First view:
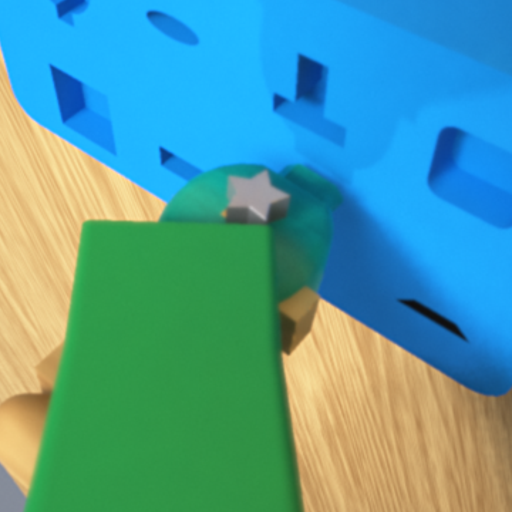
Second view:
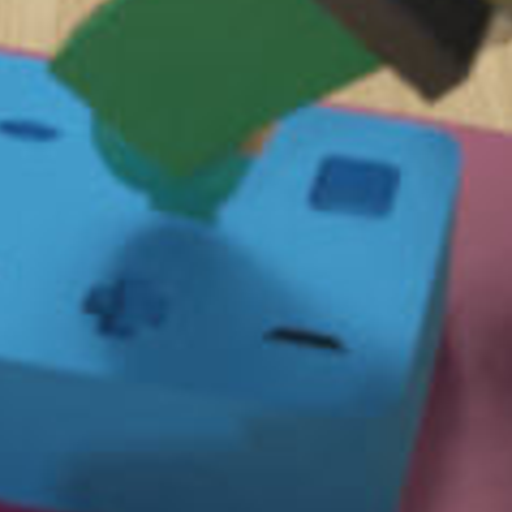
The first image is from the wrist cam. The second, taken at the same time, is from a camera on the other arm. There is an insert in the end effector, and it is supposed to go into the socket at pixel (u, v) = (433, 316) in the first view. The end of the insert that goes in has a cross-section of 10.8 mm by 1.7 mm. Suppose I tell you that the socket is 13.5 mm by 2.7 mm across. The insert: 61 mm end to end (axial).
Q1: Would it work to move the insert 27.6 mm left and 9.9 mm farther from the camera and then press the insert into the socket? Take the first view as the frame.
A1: Not yet. That move goes the wrong way. Twist the insert 5.3 degrees counterclockwise, as seen from its tail end. Move the insert 27.6 mm right and 9.9 mm farther from the camera. Then push it straight in.
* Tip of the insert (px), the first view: [317, 177]
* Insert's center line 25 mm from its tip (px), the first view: [213, 281]
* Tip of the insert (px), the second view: [185, 214]
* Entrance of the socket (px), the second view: [306, 338]
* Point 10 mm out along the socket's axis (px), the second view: [307, 290]
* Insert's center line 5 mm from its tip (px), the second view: [183, 190]
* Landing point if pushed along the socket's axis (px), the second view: [185, 221]
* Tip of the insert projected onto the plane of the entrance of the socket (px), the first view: [322, 172]
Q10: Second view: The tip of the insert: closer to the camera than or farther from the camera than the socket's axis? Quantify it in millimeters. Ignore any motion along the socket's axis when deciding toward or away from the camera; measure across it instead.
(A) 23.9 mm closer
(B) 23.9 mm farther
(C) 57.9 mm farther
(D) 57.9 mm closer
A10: B
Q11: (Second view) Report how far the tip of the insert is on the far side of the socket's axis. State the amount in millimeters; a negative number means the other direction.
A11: 23.9
